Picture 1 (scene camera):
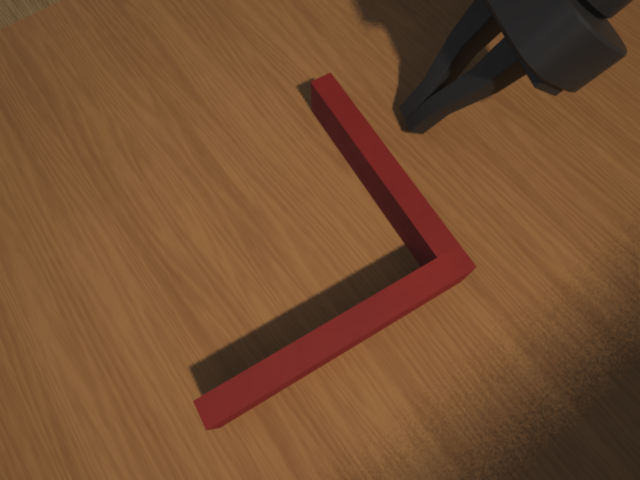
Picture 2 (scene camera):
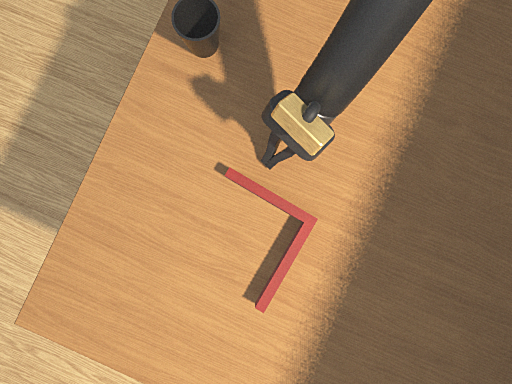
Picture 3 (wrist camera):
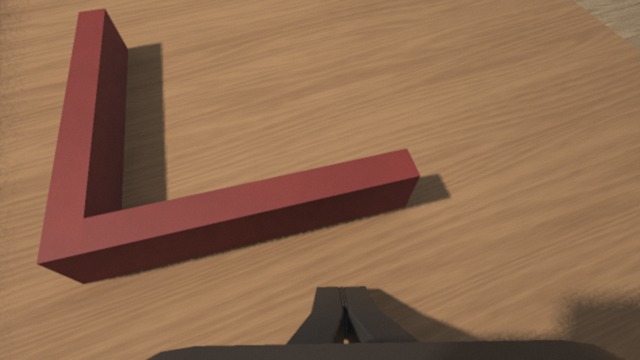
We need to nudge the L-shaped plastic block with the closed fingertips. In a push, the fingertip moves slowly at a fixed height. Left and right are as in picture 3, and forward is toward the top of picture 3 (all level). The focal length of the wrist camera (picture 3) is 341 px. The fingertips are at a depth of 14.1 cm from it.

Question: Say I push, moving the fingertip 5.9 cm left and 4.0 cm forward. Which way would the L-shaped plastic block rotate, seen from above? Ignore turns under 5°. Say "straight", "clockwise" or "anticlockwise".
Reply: straight

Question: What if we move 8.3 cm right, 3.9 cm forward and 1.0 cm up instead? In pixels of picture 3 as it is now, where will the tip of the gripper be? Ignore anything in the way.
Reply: [524, 207]

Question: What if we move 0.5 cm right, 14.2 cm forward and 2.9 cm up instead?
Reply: [345, 26]
